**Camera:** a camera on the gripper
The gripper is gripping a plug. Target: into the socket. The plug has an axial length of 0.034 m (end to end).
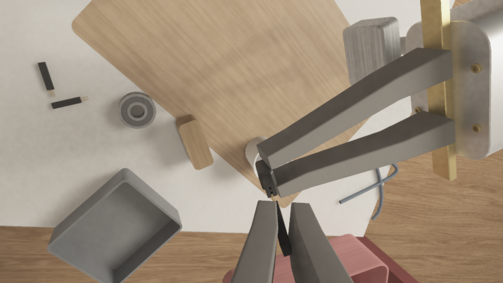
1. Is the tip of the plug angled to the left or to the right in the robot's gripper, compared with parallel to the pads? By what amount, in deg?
7° left
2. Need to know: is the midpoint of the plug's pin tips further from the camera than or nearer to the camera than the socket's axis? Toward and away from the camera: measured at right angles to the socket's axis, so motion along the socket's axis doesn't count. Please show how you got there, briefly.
Tip at [272, 197], socket at [270, 190]
Gap along the axis ≈ 3.5 mm
Pushed straight in, it lands at [271, 193]
Its miss has a component of 2.7 px further from the camera
Scale that way ≈ 1.79 px/mm
Offset = 2.7 / 1.79 = 1.5 mm
=> Further
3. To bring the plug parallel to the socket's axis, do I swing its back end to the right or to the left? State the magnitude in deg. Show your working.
Tip at [272, 197]
30 mm back along its center line: [284, 242]
If it were straight, that would be at [285, 241]
The difference has a component of 1.6 px to the left
At about 2.65 px/mm, that's 1.6 / 2.65 = 0.6 mm
Its back end leans asin(0.6 / 30) = 1° that way, so its tip points to the right
=> 1° right
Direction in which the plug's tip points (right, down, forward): [-0.09, -0.40, 0.91]
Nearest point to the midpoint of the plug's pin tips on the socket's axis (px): [271, 194]
